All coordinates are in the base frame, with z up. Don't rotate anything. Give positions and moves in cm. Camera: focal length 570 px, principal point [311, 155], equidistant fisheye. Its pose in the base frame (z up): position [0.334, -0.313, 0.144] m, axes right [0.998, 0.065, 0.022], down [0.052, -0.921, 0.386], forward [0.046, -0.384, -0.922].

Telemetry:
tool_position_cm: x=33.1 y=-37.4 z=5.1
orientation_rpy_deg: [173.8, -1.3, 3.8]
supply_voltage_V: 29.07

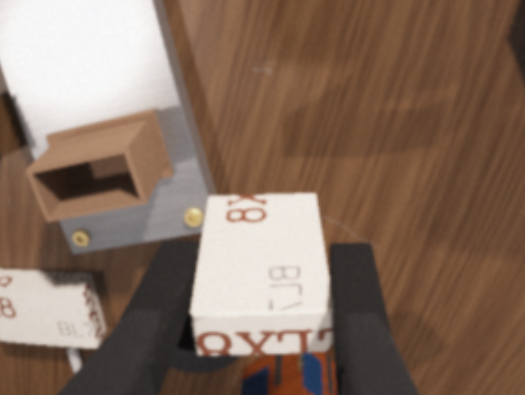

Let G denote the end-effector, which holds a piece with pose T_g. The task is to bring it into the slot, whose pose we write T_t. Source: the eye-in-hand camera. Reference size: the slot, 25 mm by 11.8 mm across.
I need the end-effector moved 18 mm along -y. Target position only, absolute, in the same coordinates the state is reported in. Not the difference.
x=33.1 y=-39.2 z=5.1
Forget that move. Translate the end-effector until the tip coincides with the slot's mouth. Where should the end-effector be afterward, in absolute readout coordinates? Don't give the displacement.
x=28.9 y=-37.1 z=4.8
